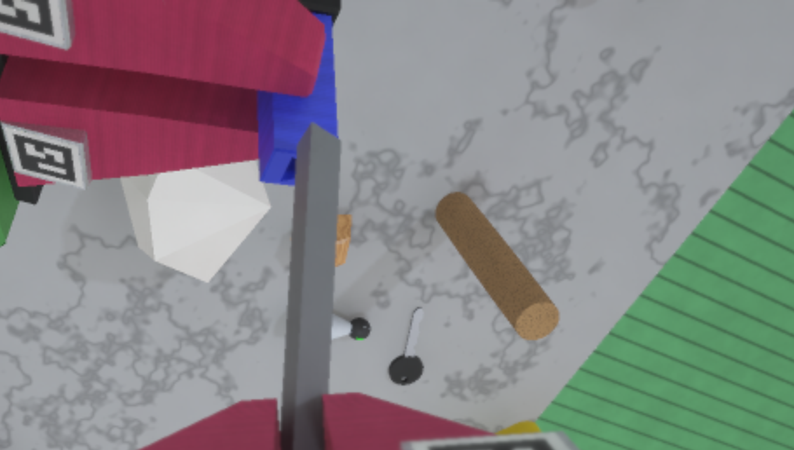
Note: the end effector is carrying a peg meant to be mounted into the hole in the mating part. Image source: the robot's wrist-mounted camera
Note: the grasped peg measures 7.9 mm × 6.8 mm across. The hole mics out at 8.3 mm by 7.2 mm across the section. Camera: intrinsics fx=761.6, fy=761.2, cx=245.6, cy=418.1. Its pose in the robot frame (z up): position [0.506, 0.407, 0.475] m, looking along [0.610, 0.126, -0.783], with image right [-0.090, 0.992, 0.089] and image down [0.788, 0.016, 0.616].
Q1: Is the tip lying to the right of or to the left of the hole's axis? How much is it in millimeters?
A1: Right, 4 mm

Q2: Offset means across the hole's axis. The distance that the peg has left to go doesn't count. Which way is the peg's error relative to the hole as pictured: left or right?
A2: Right

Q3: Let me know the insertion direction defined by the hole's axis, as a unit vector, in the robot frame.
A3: [-0.61, 0.00, -0.80]

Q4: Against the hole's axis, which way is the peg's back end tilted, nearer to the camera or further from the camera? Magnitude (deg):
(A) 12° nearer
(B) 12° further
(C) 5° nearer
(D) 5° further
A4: D

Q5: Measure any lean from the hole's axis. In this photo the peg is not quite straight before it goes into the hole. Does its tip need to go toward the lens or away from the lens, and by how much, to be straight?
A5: Away from the lens, 5°

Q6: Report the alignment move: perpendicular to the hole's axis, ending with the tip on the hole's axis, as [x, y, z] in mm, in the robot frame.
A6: [9.9, -0.8, -7.6]

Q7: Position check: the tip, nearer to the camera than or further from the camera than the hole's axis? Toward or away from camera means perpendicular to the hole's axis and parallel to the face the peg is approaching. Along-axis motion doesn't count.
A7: Nearer

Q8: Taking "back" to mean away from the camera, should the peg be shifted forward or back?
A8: back
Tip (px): (316, 133)
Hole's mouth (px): (298, 171)
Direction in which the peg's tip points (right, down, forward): [0.07, -0.99, 0.15]
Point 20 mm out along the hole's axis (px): (301, 267)

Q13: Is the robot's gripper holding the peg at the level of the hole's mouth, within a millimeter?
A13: Yes
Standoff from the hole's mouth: 1 mm
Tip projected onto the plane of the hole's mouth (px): (316, 130)
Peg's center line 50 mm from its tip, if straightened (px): (329, 412)
